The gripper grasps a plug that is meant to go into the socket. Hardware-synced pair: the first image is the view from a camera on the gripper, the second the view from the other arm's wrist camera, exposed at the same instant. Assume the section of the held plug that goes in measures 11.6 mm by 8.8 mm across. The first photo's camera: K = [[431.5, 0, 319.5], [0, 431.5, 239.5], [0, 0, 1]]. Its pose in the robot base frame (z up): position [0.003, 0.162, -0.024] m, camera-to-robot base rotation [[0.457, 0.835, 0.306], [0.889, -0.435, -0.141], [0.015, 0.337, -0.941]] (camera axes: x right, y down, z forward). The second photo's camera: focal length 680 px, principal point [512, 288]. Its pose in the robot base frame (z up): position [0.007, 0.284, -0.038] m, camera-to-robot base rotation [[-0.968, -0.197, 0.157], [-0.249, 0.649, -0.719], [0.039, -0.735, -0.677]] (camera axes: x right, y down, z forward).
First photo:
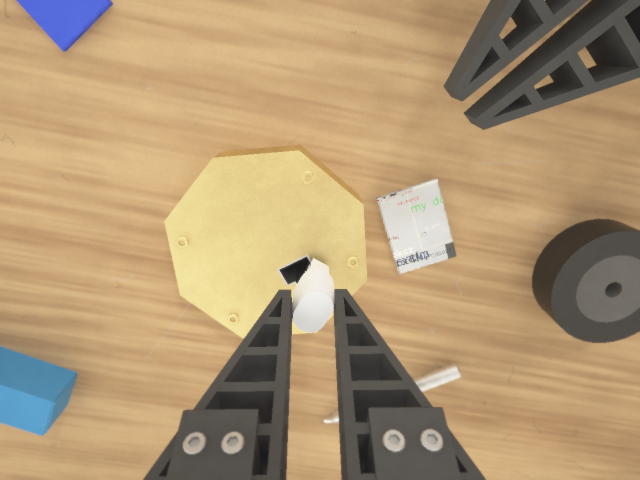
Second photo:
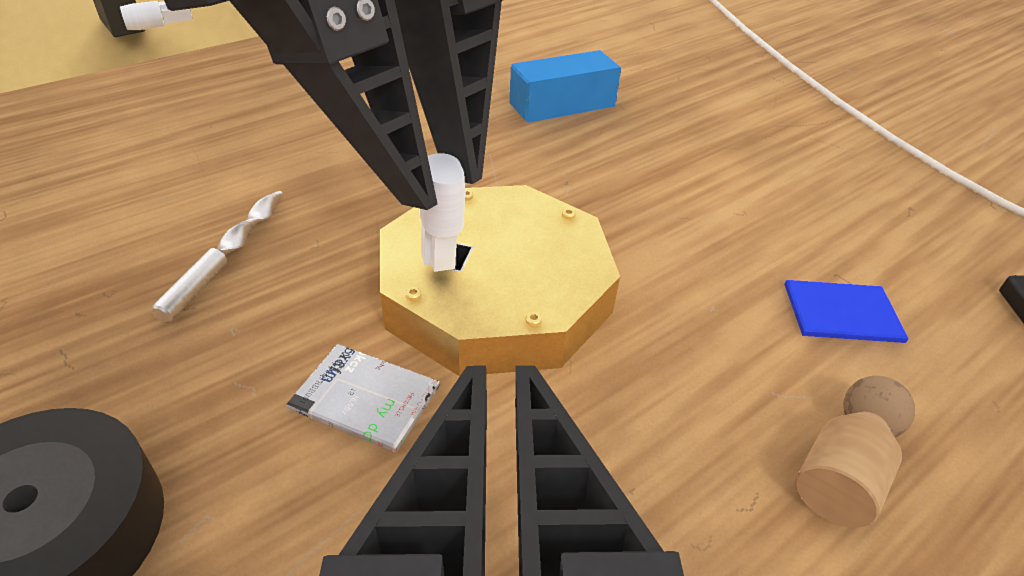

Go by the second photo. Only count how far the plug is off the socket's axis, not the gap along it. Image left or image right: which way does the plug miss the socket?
Image left
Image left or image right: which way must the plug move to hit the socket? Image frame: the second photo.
Image right
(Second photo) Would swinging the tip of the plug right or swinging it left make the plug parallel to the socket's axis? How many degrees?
right, 3.2°
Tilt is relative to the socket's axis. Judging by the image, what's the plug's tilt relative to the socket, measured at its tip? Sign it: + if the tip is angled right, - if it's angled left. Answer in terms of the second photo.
-3.2°
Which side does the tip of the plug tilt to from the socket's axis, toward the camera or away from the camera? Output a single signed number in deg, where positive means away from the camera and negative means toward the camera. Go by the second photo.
3.0
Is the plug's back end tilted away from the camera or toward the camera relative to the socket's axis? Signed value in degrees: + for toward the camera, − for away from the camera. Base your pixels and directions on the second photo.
3.0
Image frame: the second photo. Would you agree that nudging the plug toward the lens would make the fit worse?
Yes
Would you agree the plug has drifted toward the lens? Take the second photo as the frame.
Yes
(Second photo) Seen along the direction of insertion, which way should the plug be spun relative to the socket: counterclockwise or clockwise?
It should be spun clockwise.
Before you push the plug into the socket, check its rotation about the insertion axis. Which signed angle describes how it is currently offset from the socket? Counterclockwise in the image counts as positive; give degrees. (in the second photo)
+32.7°
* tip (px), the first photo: [313, 274]
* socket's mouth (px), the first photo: [297, 270]
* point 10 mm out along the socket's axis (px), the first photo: [296, 281]
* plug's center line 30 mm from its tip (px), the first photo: [313, 306]
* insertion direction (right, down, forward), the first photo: [-0.02, -0.34, 0.94]
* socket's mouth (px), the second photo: [455, 256]
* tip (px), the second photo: [440, 258]
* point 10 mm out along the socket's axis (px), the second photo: [454, 231]
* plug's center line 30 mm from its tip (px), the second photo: [442, 180]
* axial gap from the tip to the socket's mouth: 0.0029 m
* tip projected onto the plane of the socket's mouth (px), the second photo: [440, 265]
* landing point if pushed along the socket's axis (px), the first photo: [313, 271]
